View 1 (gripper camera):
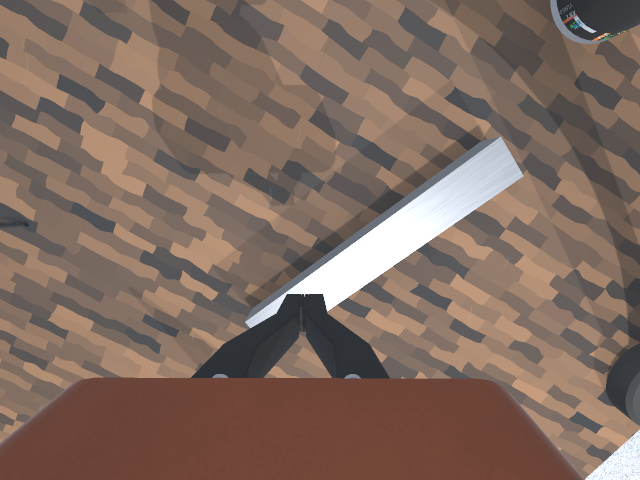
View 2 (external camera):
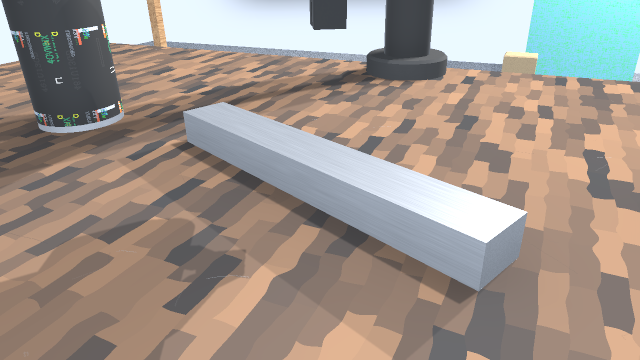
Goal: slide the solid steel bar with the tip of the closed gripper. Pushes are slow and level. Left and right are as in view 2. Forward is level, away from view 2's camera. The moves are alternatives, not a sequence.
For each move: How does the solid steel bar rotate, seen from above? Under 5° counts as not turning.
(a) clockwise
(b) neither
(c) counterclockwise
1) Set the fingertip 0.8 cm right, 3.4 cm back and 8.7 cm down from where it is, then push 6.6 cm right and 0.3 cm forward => c
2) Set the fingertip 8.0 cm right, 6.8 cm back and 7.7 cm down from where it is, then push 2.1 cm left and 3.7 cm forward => b
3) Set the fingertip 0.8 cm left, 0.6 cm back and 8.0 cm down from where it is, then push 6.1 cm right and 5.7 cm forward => c
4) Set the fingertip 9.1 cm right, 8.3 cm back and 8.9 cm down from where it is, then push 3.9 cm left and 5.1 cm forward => b
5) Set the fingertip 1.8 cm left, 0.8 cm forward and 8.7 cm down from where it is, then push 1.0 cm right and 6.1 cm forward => b
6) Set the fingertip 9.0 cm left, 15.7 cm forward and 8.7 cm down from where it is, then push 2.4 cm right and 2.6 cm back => b
